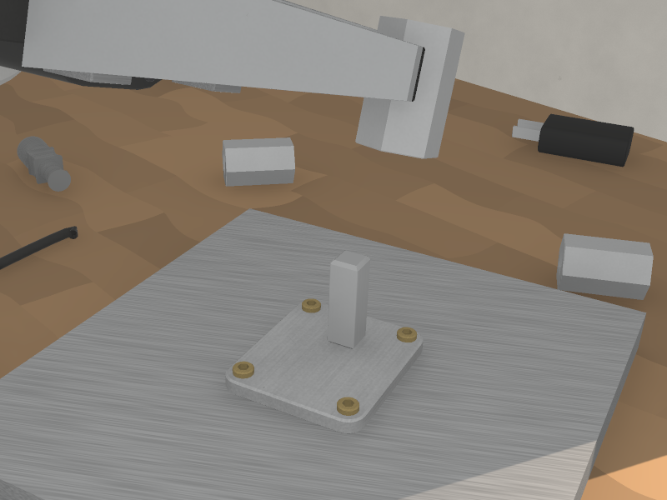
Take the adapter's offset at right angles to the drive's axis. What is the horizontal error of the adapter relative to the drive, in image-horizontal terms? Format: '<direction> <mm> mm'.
right 11 mm

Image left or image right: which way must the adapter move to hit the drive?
Image left

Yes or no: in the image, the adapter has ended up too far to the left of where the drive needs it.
No

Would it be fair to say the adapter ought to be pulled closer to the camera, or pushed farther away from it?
pushed

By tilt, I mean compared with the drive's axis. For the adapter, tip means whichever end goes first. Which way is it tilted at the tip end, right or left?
left

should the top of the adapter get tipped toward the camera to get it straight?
yes

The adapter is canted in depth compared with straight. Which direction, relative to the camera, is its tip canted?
Toward the camera

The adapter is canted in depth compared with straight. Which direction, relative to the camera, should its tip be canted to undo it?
Away from the camera
